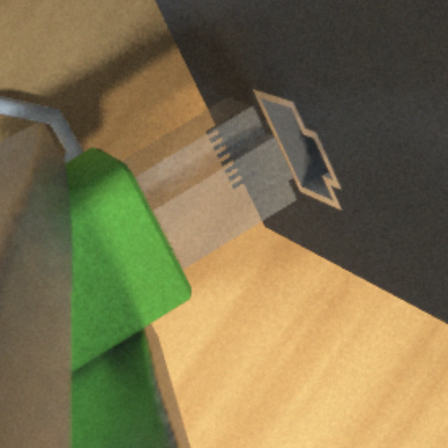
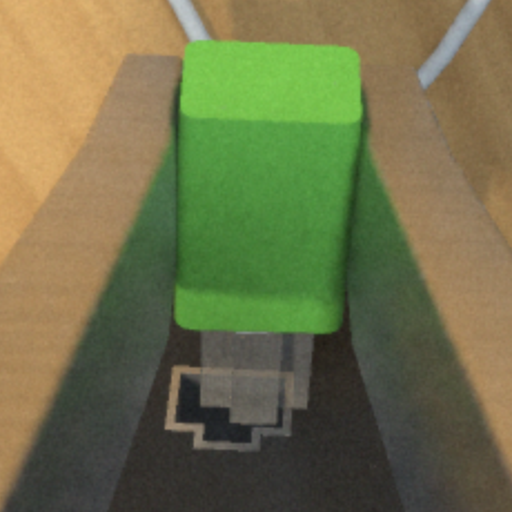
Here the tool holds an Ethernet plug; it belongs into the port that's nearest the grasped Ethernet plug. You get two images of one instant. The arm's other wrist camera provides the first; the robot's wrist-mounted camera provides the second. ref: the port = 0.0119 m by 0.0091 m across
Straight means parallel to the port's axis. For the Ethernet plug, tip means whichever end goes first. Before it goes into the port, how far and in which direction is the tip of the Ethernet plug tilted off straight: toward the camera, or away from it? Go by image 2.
2.0° toward the camera

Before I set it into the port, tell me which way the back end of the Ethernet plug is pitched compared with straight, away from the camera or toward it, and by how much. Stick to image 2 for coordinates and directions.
Away from the camera by 2.0°

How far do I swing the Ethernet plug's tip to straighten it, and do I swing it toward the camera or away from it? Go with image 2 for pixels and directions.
2.0°, away from the camera

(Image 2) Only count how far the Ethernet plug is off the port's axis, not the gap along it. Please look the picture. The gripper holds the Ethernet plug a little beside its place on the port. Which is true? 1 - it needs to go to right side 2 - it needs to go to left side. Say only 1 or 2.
2

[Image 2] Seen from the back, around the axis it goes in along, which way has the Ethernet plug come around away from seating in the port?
Counterclockwise

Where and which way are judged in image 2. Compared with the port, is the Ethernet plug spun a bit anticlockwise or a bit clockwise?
anticlockwise
